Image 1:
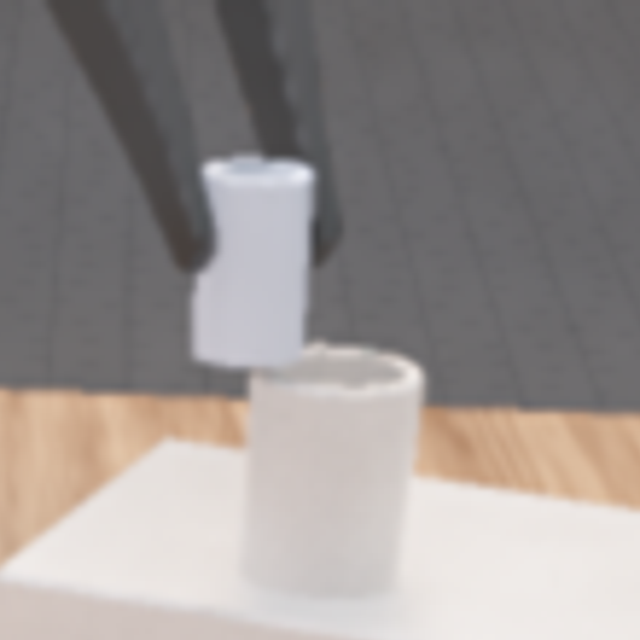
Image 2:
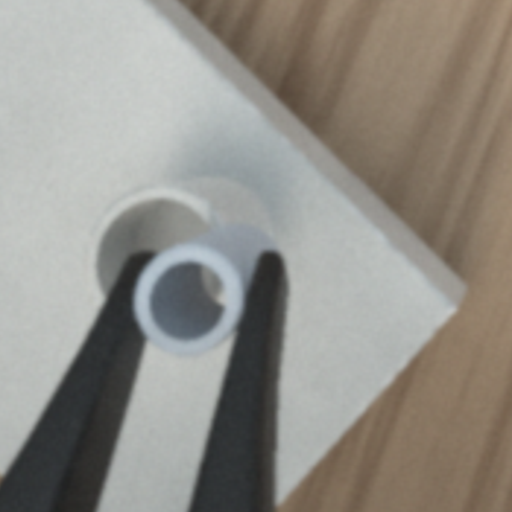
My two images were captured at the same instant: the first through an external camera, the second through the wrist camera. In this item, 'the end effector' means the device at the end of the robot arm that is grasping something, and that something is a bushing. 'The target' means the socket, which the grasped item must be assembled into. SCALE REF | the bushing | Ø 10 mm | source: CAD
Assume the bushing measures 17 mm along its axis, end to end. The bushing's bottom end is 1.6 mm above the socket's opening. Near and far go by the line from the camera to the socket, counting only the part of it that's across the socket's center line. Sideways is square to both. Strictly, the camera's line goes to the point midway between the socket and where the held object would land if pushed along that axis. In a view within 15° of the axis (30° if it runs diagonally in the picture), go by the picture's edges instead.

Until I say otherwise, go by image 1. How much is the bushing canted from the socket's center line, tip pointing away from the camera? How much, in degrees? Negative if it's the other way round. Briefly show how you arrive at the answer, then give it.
If it were straight, the bushing would be seen about 75° from end-on
It's seen about 77° from end-on
Its rear end leans 77 - 75 = 2° farther from the camera, so its tip points closer to the camera
Answer: -2

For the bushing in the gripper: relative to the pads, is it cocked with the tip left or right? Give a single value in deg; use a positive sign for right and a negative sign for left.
0

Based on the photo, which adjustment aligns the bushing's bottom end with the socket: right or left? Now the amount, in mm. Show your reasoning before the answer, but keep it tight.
Tip at (247, 354), socket at (338, 369)
Gap along the axis ≈ 1.6 mm
Pushed straight in, it lands at (245, 372)
Its miss has a component of 91.7 px left
Scale that way ≈ 10.71 px/mm
Offset = 91.7 / 10.71 = 8.6 mm
Answer: 8.6 mm right

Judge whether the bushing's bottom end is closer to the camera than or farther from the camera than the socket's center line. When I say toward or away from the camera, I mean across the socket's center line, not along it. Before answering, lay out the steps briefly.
Image 1: tip at (247, 354), socket at (338, 369)
Image 2: tip at (235, 271), socket at (156, 260)
Let g be the gap along the axis, d the offset away from image 1's camera, and s the offset to the right in image 1
s ≈ -8.6 mm
In image 1 it looks 0.7 mm out along the axis: 0.97 g + 0.25 d = 0.7
In image 2 it looks 3.7 mm across the axis (down is positive): 0.71 d - 0.71 s = 3.7
Solving: g = 1.6 mm, d = -3.4 mm
Answer: Closer
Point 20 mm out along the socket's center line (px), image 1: (358, 150)
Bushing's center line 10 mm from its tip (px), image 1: (253, 244)
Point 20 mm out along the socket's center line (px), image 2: (81, 284)
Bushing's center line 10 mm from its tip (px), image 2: (208, 288)
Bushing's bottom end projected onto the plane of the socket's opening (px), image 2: (239, 269)

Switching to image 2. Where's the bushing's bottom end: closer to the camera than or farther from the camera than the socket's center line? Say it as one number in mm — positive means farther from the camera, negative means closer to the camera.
-8.2

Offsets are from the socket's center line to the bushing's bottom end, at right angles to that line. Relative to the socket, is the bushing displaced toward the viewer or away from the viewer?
Toward the viewer
